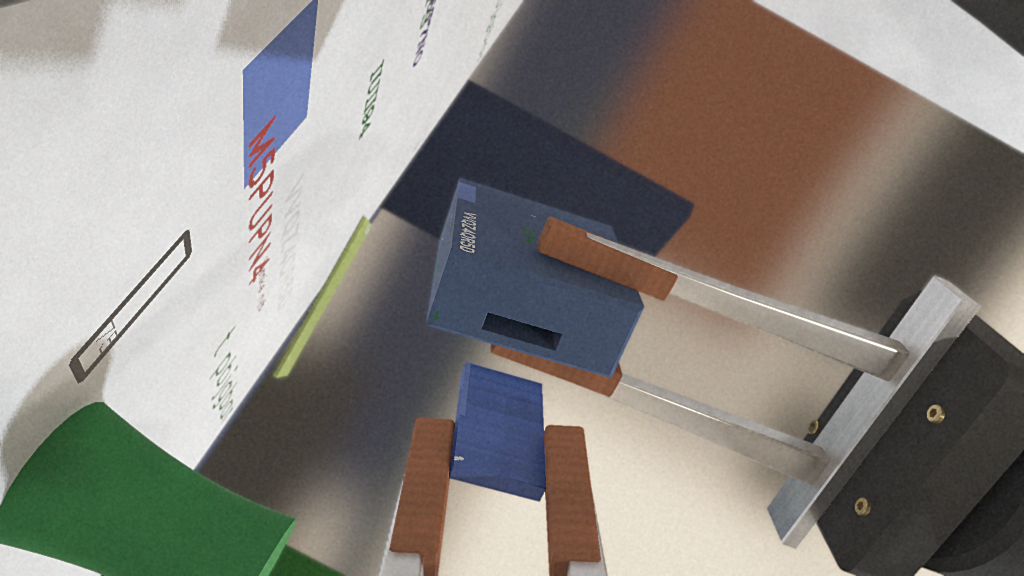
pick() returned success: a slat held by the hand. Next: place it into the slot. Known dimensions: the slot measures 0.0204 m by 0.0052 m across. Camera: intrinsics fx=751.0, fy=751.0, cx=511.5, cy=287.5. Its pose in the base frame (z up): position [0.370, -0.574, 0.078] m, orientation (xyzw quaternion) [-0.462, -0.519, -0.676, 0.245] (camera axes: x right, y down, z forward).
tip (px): (501, 378)
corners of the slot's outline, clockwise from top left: (487, 312), (562, 334), (555, 350), (481, 329)
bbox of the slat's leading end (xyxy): [461, 361, 542, 395]
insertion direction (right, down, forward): [-0.03, -0.43, 0.90]
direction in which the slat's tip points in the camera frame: [0.01, -0.46, 0.89]
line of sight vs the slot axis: 29 degrees
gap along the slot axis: 17.4 mm
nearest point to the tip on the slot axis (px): (524, 367)
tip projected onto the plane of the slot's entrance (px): (500, 342)

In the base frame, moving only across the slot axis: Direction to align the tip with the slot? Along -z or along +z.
+z

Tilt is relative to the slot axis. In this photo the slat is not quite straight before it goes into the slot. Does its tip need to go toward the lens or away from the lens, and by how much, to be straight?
Away from the lens, 2°

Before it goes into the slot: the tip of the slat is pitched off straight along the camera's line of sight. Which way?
Toward the lens

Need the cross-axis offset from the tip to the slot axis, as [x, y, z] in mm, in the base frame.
[-5.3, 0.7, 3.4]

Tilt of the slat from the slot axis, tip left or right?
right

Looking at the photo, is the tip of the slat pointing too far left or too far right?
It's pointing too far right.

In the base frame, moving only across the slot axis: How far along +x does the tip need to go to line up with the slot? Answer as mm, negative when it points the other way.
-5.3

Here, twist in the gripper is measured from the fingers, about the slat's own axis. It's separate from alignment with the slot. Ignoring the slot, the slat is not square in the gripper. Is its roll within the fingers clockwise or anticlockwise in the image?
Clockwise

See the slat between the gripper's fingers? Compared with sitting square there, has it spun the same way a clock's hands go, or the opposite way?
It has spun the same way as a clock's hands, by 15°.

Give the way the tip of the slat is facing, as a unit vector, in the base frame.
[-0.05, 0.98, -0.18]

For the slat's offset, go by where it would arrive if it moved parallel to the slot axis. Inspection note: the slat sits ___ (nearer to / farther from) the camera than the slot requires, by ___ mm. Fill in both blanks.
Farther from, 2.9 mm

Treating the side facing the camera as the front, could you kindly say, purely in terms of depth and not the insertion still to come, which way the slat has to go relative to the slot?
Toward the front

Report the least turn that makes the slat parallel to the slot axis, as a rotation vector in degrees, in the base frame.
[-1, -1, -3]
